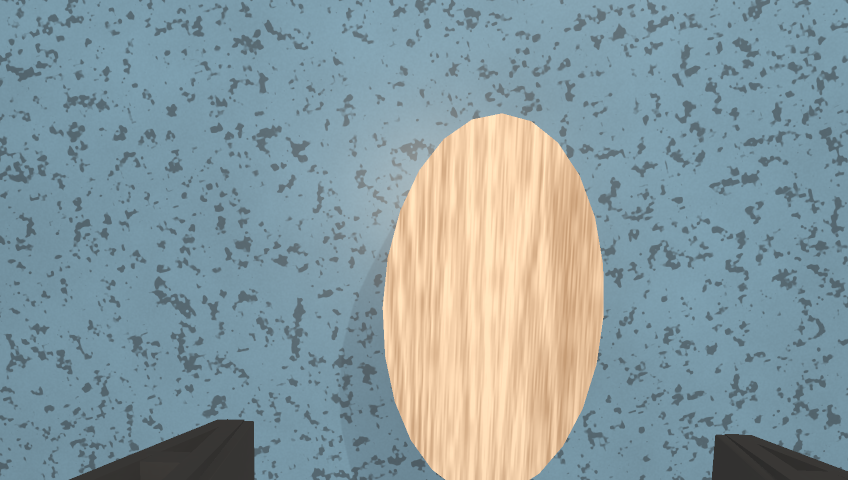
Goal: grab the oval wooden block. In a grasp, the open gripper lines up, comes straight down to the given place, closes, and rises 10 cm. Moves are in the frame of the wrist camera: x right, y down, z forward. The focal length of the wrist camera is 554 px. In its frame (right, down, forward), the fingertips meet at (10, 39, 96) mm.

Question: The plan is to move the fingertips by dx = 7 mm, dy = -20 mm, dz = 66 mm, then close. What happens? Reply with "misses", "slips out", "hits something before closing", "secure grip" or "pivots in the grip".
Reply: secure grip
